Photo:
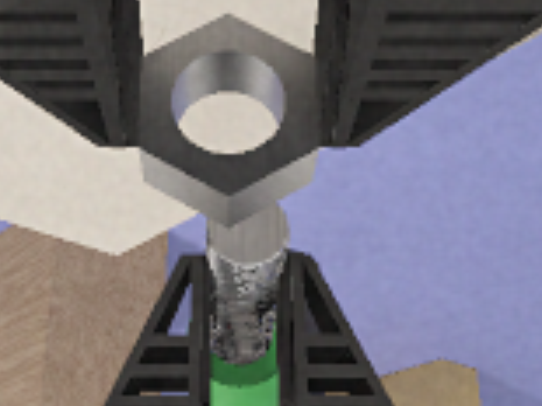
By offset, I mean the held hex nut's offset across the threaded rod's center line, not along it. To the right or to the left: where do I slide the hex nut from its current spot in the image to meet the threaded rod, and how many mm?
To the right, 3.2 mm

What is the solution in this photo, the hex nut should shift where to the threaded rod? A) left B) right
B

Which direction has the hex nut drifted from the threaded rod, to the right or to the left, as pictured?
It has drifted to the left.

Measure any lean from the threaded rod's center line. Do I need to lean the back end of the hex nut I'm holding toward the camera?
No.

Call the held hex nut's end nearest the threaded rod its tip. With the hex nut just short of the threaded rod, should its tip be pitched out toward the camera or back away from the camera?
Out toward the camera

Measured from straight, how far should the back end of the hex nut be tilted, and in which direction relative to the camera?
4.7°, away from the camera
